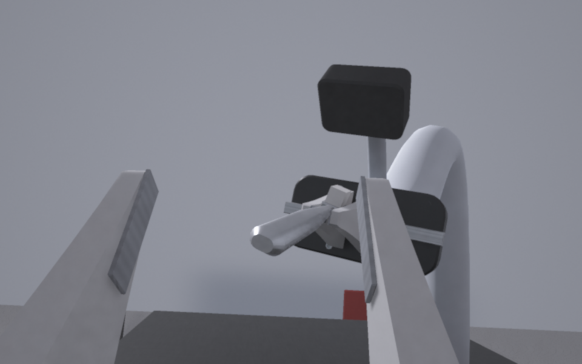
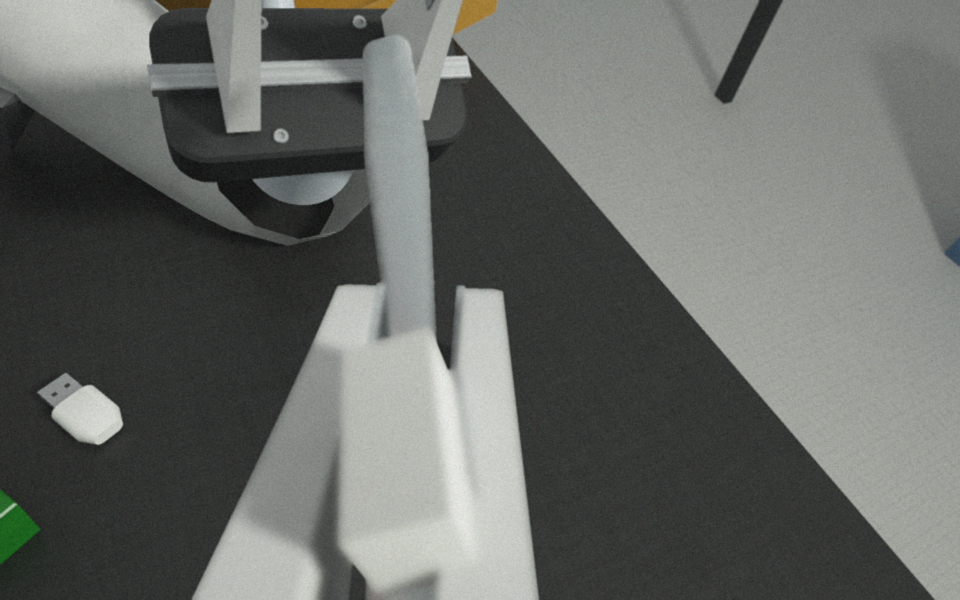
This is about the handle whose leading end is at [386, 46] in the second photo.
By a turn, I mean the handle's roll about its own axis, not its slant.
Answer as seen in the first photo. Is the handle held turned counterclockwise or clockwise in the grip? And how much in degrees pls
14 deg clockwise
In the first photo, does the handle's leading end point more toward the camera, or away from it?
toward
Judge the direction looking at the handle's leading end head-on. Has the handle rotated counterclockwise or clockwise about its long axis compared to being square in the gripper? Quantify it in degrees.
14 deg clockwise
